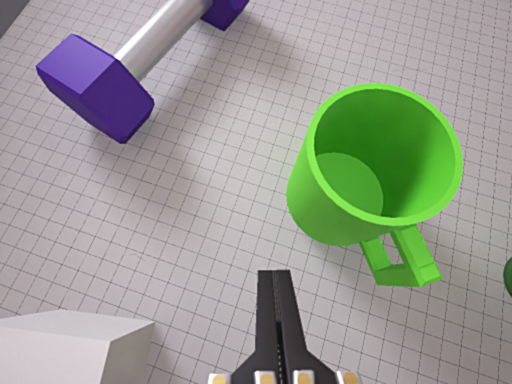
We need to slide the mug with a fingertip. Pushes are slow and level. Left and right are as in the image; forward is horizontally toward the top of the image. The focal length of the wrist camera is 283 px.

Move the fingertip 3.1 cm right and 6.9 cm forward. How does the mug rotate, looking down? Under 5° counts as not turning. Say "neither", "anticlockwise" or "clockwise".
clockwise

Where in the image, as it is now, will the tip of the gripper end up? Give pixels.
(328, 151)

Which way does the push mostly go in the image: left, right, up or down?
up

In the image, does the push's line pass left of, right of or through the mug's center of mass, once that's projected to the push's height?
Left of it

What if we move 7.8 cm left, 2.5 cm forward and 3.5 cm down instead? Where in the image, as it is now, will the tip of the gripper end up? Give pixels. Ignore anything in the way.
(141, 239)

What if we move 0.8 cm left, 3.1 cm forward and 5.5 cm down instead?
(254, 234)
